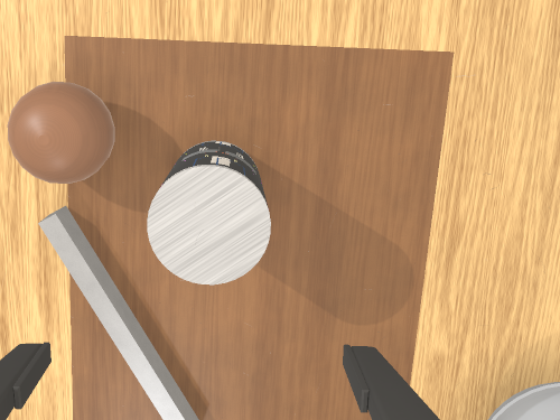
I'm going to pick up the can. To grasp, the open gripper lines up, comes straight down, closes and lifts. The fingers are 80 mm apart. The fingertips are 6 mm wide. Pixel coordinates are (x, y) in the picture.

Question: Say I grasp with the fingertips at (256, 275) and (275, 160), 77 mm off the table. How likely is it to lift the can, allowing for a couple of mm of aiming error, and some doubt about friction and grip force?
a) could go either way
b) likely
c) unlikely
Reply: c
